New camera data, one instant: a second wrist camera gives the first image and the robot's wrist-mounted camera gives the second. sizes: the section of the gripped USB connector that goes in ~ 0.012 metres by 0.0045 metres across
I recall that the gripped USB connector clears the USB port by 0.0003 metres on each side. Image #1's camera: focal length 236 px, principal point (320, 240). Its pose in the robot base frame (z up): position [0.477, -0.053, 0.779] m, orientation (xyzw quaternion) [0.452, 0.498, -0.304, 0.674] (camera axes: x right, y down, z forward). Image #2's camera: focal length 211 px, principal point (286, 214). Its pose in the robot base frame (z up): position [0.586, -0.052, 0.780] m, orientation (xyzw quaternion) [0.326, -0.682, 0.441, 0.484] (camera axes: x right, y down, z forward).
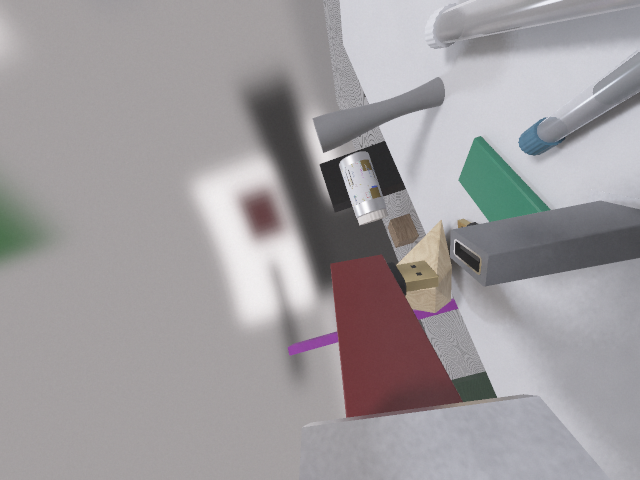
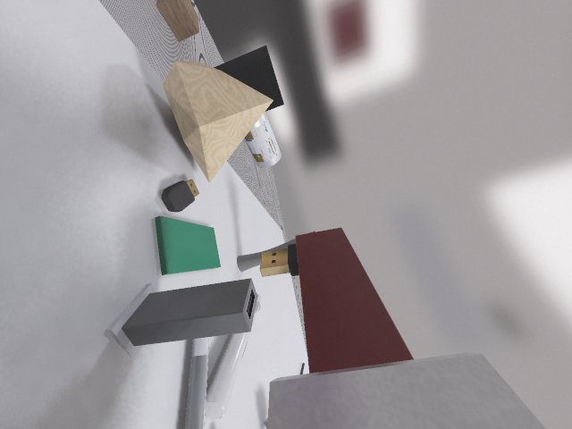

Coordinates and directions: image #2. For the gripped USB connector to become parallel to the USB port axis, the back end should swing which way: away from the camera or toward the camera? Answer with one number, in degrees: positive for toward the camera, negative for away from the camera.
1
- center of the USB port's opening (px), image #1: (466, 255)
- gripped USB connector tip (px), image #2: (262, 264)
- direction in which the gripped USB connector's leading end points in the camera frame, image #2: [-0.98, 0.17, 0.07]
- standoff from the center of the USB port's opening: 6.3 mm
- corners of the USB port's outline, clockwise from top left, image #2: (251, 287), (254, 296), (249, 320), (246, 311)
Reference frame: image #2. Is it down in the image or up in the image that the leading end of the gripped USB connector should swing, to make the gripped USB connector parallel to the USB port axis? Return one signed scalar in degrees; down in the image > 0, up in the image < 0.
0
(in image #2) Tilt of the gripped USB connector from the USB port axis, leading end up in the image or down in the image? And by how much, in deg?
0°
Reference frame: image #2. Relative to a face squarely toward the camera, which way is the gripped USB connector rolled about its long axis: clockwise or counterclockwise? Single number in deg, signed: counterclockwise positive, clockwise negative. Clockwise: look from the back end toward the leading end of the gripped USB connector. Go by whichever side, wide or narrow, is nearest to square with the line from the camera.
36
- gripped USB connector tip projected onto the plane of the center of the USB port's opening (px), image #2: (248, 266)
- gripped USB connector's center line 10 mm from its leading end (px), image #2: (284, 260)
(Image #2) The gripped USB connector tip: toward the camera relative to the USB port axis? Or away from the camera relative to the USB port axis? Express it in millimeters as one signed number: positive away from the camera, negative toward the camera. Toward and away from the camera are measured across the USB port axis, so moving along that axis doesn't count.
0.4
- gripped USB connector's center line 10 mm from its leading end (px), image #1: (404, 277)
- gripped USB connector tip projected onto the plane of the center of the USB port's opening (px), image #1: (448, 269)
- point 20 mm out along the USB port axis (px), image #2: (298, 296)
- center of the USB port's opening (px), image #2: (250, 303)
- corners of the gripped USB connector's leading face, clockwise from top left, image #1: (424, 259), (439, 276), (439, 286), (424, 269)
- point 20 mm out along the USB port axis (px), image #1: (403, 267)
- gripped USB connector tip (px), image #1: (431, 272)
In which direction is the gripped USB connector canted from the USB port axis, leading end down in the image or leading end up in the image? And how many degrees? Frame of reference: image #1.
1° down
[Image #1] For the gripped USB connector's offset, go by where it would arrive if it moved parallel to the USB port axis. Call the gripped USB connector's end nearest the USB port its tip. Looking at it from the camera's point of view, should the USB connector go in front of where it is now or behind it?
front
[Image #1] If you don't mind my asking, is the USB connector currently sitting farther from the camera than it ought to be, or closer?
farther
